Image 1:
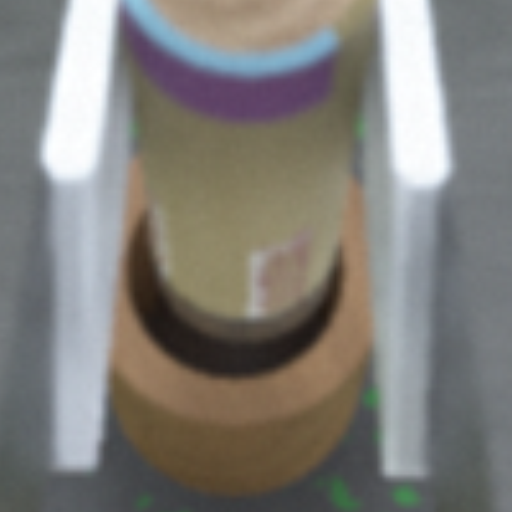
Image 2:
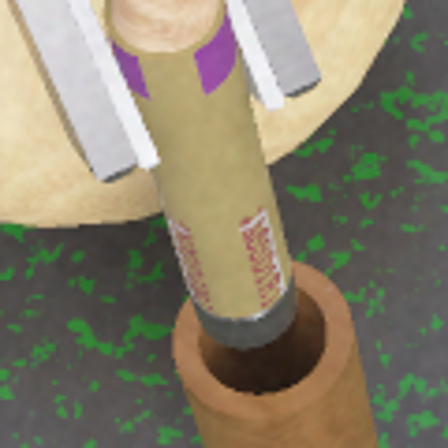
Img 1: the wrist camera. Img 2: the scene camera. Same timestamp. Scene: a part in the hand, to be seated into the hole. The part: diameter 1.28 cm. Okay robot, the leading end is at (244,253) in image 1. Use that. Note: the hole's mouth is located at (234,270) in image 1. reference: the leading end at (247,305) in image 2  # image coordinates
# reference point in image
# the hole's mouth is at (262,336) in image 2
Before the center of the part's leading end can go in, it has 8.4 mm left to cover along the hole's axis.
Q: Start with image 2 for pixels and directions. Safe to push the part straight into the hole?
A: Yes. It's lined up and straight, so push it straight in.
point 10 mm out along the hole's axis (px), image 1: (234,241)
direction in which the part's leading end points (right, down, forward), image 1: [0.01, 0.30, 0.95]
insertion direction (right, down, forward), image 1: [0.01, 0.30, 0.95]
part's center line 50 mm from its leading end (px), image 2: (190,98)
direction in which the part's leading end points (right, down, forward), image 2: [0.00, 0.48, 0.88]
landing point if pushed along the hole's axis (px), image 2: (256,335)
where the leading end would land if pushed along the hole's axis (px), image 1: (243,277)
